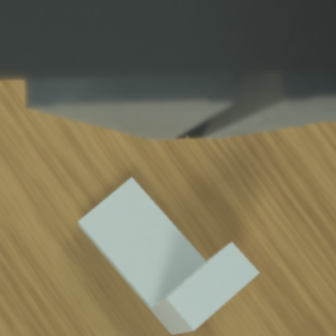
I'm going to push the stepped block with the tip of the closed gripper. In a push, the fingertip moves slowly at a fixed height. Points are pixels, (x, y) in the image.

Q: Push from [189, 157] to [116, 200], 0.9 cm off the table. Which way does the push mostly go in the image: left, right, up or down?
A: left

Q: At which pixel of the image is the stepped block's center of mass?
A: [176, 274]

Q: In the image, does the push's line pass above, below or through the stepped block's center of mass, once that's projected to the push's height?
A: Above it

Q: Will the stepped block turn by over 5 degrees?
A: Yes
